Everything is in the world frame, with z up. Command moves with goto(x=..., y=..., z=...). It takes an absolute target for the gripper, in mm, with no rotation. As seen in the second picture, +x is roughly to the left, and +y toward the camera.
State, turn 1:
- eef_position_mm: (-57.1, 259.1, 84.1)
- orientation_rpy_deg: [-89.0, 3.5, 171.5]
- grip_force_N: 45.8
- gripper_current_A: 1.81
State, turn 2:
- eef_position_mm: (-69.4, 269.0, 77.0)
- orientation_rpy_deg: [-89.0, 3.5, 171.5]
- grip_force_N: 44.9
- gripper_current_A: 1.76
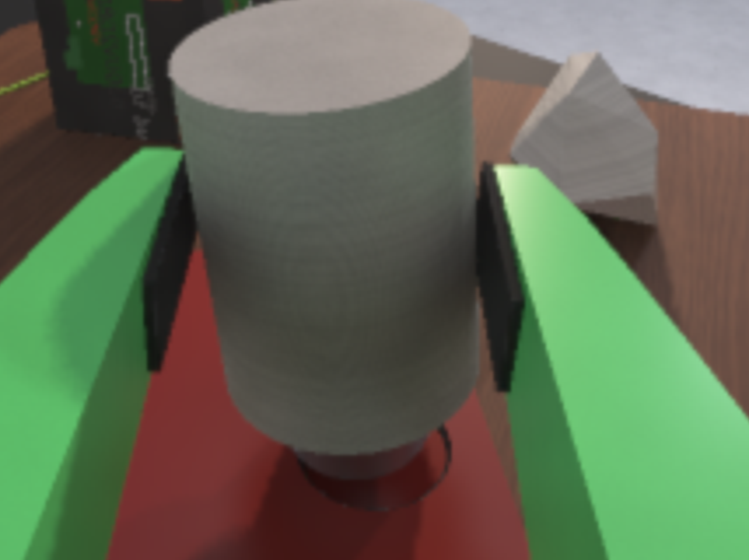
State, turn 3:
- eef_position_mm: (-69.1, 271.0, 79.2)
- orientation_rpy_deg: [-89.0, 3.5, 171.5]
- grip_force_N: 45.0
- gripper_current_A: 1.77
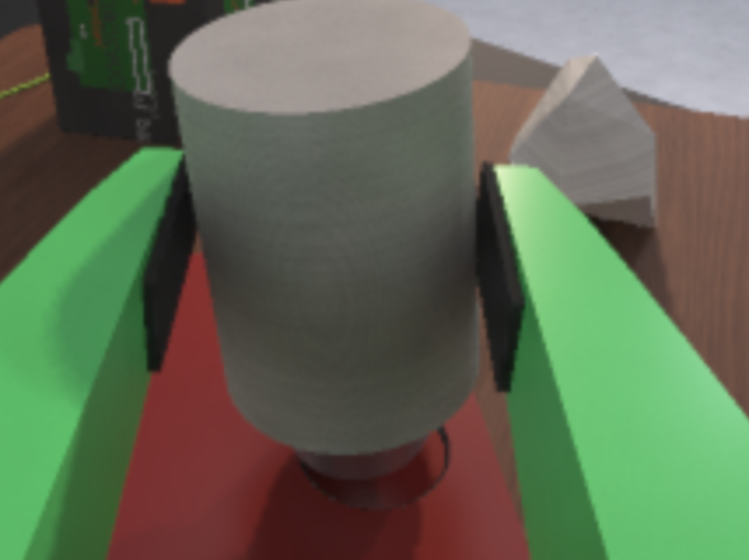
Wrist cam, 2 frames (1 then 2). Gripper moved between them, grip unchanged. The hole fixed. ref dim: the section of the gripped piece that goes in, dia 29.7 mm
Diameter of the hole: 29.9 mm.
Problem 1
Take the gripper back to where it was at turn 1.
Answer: goto(x=-57.1, y=259.1, z=84.1)
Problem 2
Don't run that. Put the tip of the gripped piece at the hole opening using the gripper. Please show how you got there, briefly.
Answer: Now at (-69.1, 271.0, 79.2)
Move by (-2.9, 0.4, -5.6)
x: -69.1 - 2.9 = -72.0
y: 271.0 + 0.4 = 271.4
z: 79.2 - 5.6 = 73.6
Answer: goto(x=-72.0, y=271.4, z=73.6)
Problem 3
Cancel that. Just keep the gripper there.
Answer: goto(x=-69.1, y=271.0, z=79.2)
